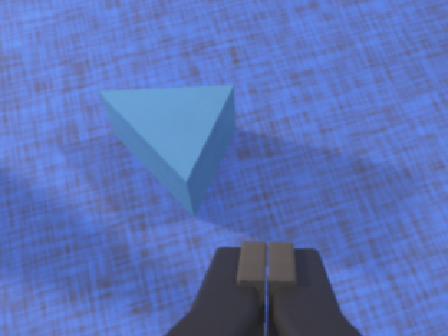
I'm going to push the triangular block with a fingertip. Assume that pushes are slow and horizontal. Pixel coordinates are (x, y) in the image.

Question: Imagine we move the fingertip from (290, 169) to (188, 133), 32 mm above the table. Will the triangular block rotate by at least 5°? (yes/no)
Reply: no

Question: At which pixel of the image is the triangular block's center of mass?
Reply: (177, 139)

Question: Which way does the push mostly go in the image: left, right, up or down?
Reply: left
